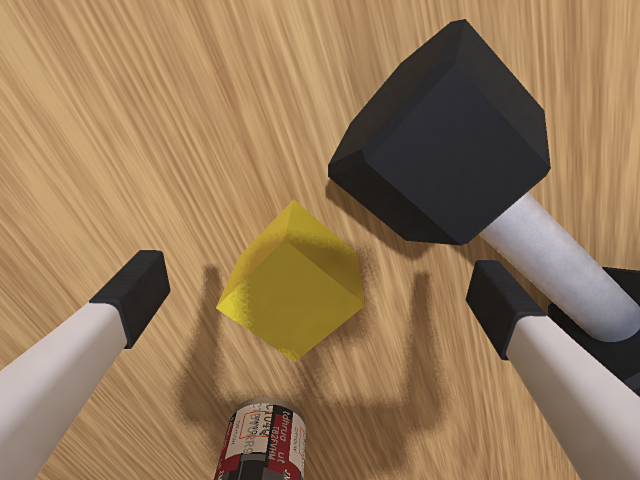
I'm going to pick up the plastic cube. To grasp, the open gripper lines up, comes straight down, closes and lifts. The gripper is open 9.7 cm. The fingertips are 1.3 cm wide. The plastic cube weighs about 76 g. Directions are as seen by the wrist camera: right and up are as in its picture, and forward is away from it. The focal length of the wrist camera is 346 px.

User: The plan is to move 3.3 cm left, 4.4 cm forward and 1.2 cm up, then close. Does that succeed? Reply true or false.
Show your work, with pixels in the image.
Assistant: Open fingertips: (137, 235) and (353, 241)
Their height above the table: 2.1 cm
Way in: clear.
The fingers overlap it by 2.3 cm from their tips.
They meet a corner or a slope.
That's too steep for friction to hold.
Answer: false

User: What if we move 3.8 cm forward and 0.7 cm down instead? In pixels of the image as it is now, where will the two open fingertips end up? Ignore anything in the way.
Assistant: (206, 278) and (431, 285)

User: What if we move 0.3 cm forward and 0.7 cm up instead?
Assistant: (171, 250) and (465, 259)

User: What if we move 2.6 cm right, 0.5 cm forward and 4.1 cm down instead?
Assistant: (251, 393) and (541, 401)

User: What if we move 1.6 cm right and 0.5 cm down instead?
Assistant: (218, 288) and (520, 297)

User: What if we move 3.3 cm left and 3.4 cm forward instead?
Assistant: (125, 264) and (356, 271)

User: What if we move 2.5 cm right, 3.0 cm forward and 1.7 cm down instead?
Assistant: (262, 305) and (499, 312)
